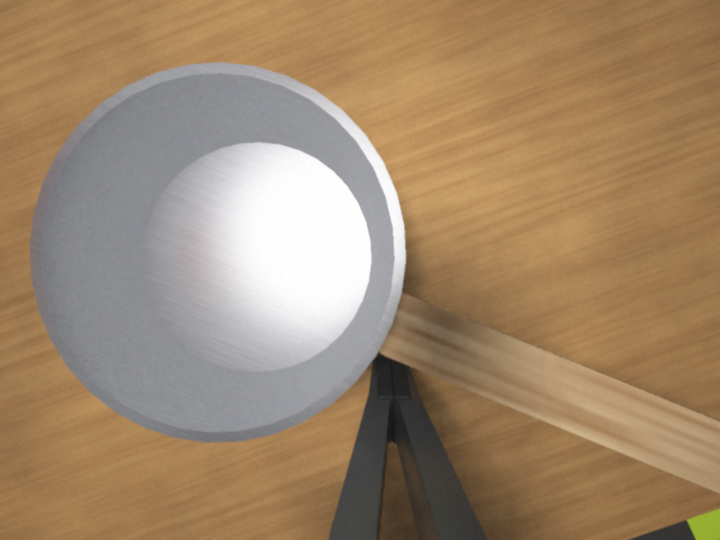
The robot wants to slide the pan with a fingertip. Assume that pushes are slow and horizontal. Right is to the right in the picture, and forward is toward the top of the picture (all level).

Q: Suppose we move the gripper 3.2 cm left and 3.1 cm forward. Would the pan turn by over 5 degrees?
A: No.

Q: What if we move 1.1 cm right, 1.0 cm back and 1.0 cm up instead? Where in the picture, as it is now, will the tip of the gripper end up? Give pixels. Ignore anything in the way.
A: [418, 412]
